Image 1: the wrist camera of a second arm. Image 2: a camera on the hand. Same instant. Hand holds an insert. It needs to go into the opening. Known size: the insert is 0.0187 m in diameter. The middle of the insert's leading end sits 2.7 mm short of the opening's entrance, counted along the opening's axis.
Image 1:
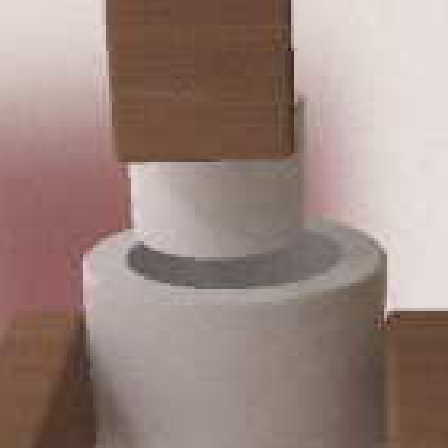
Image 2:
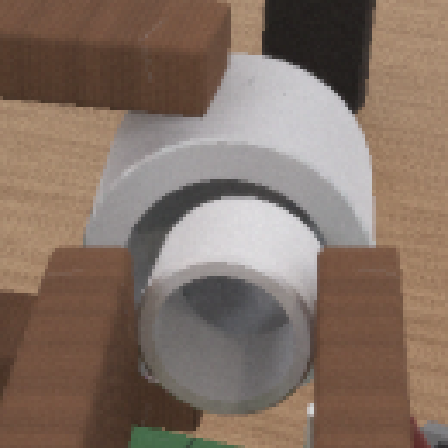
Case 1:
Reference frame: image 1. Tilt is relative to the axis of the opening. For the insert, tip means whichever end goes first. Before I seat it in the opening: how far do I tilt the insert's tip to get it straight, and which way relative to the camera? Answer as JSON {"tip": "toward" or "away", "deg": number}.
{"tip": "toward", "deg": 5}

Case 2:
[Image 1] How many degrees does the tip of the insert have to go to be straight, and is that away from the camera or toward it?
5°, toward the camera

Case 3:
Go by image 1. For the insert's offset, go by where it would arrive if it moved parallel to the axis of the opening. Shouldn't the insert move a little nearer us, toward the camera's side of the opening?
Yes

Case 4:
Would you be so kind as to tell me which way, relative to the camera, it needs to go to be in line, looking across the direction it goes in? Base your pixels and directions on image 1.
Toward the camera

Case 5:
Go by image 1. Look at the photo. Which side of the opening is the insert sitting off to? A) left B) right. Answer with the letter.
A

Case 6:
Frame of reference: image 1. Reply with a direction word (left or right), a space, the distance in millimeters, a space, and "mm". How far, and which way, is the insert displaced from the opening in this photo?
left 1.4 mm
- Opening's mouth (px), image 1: x=235, y=254
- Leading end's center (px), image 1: x=220, y=225
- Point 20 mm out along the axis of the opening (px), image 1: x=227, y=69
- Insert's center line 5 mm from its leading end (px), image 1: x=218, y=181
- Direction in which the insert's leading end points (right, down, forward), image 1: [0.01, 0.88, 0.48]
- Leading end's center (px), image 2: x=243, y=276
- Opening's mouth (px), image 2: x=227, y=277
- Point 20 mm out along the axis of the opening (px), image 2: x=215, y=367
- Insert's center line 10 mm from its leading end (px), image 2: x=230, y=319
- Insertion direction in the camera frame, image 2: [0.03, -0.50, 0.86]
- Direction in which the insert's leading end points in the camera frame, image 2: [0.12, -0.50, 0.86]
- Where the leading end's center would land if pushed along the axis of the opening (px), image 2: x=245, y=265
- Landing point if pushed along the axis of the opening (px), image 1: x=221, y=249
